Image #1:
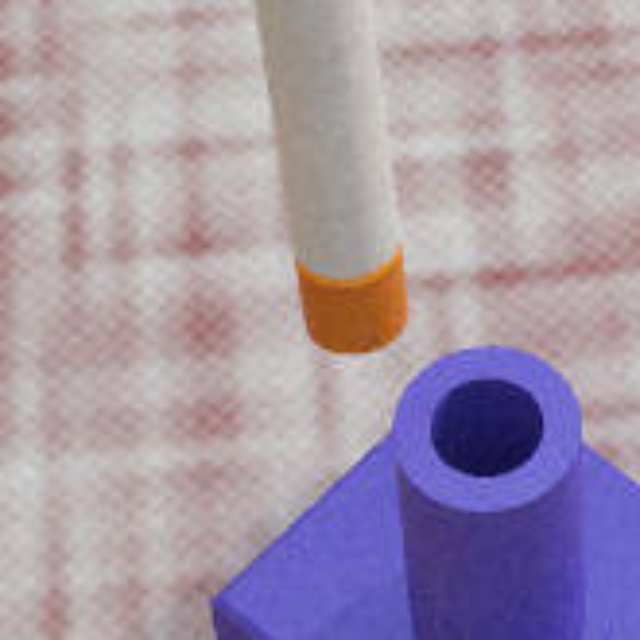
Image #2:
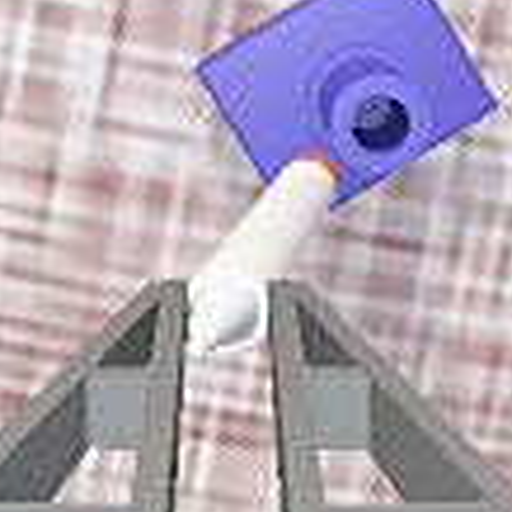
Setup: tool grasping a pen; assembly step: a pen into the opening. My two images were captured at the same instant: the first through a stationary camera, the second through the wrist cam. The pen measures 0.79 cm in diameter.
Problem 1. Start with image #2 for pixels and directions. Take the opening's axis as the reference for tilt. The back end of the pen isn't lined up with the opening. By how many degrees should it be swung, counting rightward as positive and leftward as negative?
+8.5°
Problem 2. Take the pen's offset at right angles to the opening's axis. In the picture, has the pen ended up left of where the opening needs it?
Yes
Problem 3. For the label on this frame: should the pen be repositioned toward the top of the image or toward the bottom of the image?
Top
